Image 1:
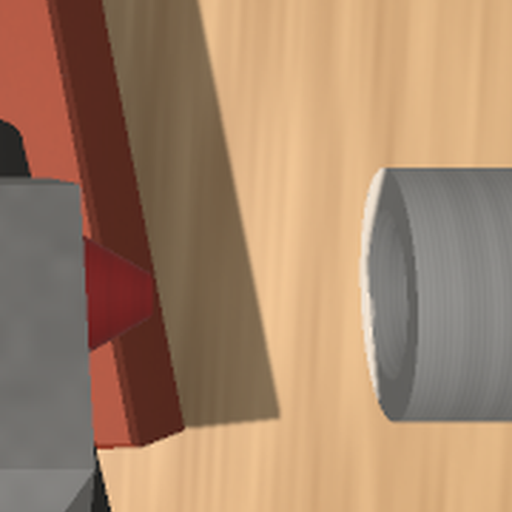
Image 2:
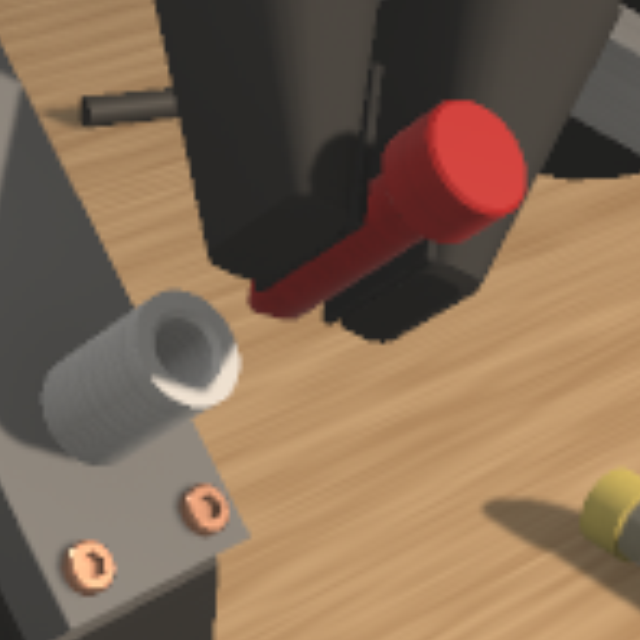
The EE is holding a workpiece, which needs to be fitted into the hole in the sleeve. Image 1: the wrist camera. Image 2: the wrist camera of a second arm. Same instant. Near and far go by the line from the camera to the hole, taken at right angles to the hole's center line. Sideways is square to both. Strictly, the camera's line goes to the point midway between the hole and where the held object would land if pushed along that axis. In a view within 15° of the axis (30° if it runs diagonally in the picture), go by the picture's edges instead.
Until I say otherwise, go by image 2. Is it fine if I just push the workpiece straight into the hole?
Yes. It's lined up and straight, so guide it straight in.
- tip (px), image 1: [150, 295]
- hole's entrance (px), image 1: [387, 293]
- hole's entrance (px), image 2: [188, 347]
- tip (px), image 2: [256, 303]
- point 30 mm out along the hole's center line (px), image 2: [347, 243]
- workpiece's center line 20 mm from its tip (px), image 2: [367, 229]
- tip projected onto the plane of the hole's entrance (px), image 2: [188, 347]
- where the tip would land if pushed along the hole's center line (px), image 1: [387, 295]
